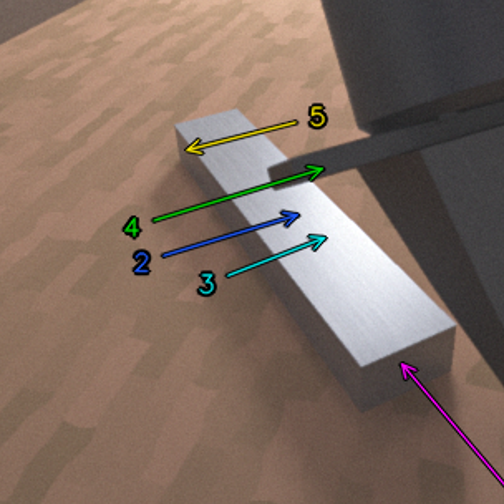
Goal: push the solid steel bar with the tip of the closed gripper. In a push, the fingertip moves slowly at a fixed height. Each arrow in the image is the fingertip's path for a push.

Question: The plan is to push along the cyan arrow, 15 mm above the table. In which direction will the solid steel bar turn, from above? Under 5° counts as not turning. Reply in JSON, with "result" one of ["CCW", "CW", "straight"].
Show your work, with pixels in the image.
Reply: The push goes from (227, 275) to (324, 238).
In the image, it goes mostly right.
The center of mass is at (282, 220). Projected to the push's height, it's at (281, 211).
The push's line passes below the center of mass.
Pushing right, below the center of mass, turns it counterclockwise.
Answer: {"result": "CCW"}
